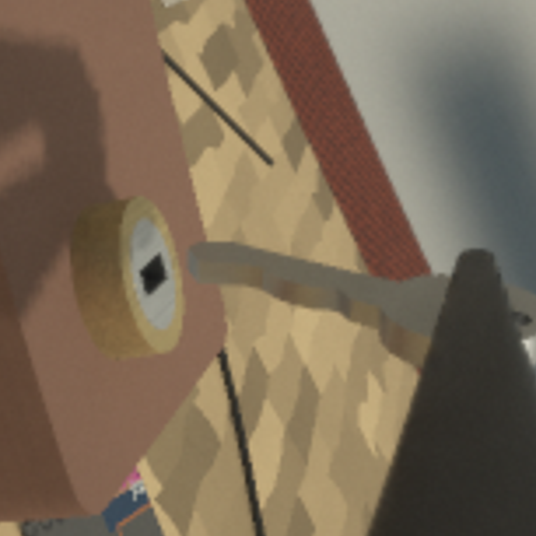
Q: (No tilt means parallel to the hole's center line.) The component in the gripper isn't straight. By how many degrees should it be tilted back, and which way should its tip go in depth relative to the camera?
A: 10.4°, tip toward the camera

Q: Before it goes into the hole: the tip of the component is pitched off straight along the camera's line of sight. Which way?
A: Away from the lens

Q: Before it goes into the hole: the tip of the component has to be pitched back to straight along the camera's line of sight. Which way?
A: Toward the lens

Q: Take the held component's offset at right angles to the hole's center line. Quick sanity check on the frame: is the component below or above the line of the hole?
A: Above

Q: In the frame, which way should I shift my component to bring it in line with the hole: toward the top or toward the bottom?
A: bottom

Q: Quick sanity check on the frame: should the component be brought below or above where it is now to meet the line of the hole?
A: Below

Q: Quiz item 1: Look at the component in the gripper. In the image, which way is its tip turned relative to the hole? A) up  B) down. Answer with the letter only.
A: A
